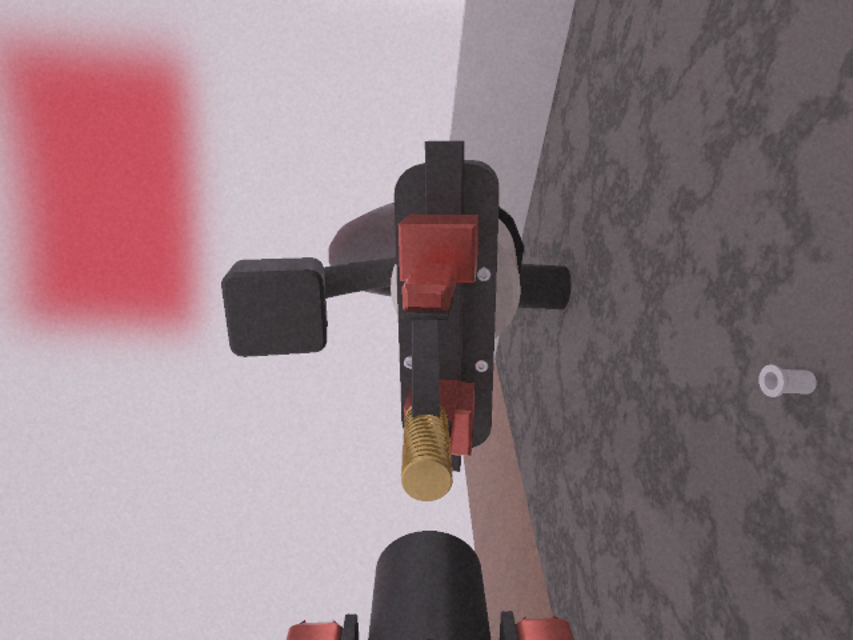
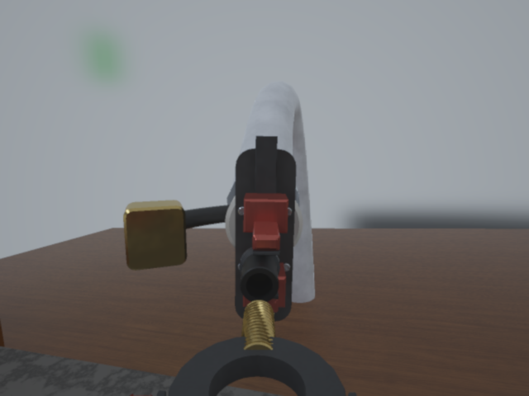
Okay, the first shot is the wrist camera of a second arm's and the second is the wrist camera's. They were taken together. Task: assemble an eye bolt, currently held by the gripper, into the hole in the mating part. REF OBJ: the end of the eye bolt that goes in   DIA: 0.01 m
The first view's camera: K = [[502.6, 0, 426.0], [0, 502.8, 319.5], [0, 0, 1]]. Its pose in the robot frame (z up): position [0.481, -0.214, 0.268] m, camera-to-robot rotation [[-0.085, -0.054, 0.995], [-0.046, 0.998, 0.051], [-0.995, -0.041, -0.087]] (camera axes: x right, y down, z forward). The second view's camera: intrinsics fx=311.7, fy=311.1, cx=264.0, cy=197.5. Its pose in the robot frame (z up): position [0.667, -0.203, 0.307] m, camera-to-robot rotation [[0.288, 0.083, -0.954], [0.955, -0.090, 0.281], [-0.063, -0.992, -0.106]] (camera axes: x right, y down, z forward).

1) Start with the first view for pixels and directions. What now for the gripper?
It's lined up and straight, so slide it straight in.
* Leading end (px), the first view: (426, 481)
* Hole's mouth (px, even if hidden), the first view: (428, 570)
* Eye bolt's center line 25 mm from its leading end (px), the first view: (426, 413)
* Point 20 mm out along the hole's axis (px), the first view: (427, 484)
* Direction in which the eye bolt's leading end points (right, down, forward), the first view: [0.01, 0.33, -0.94]
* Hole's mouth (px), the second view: (259, 285)
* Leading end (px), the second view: (258, 313)
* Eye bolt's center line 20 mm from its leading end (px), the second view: (258, 353)
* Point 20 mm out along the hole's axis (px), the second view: (259, 312)
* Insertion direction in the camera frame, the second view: [-0.01, -0.16, 0.99]
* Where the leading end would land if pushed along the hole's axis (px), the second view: (259, 285)
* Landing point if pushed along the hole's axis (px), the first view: (428, 570)
